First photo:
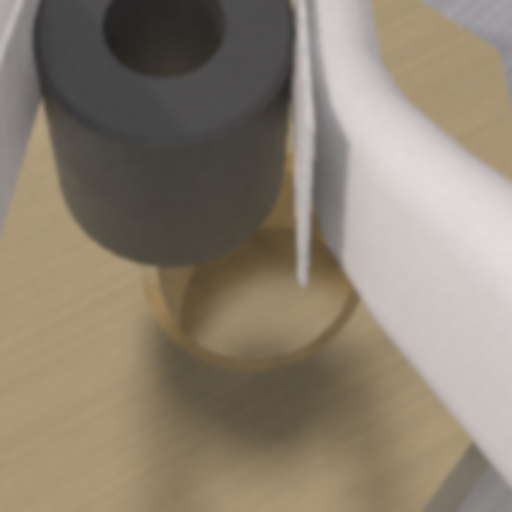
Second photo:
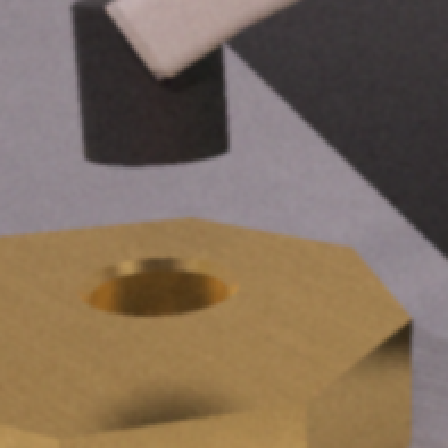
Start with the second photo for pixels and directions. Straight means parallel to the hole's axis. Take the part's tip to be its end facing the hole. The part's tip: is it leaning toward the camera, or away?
toward
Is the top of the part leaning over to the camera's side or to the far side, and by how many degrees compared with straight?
To the far side, 7 degrees.
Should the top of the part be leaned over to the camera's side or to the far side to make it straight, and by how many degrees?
To the camera's side, 7 degrees.
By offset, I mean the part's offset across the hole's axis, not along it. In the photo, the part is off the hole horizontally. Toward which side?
The right side
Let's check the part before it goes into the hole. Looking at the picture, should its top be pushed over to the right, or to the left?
Right
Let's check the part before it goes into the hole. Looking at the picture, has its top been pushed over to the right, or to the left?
Left
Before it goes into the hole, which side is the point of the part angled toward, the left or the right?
It's angled toward the right.
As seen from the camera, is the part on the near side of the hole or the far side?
near
